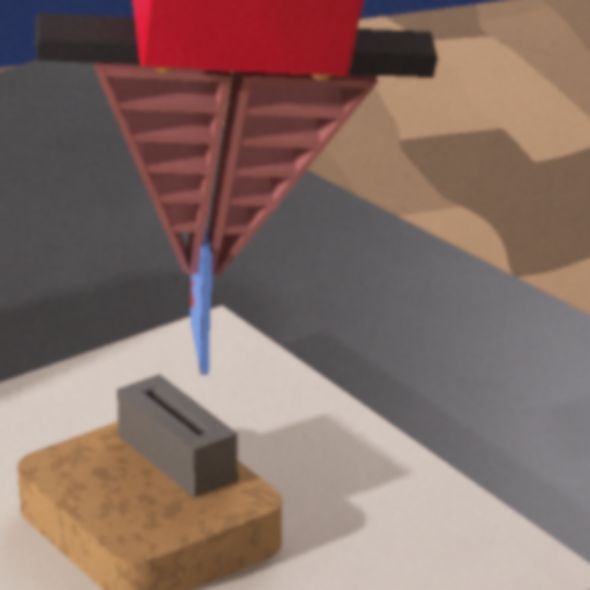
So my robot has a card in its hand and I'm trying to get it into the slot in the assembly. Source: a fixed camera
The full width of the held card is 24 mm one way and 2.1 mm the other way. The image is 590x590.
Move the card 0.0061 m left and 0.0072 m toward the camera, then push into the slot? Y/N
No. Swing the card's upper end 2° left, pivoting on its bottom. Turn it 28° counterclockwise, as seen from its upper end. Then make that move, and push it straight in.
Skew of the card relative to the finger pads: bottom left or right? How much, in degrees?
Right, 5°
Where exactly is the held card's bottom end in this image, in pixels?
(199, 350)
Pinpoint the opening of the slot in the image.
(176, 410)
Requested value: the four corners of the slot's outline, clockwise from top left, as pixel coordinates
(144, 391), (153, 387), (208, 430), (199, 434)
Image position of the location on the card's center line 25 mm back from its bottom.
(201, 258)
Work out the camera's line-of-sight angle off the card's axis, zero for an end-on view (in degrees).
60°
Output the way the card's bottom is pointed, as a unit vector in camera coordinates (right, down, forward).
[0.00, 0.80, 0.59]
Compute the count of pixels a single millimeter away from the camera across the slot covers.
2.1
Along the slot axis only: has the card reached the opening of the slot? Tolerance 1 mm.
No
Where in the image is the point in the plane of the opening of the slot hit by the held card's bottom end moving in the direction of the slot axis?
(200, 394)
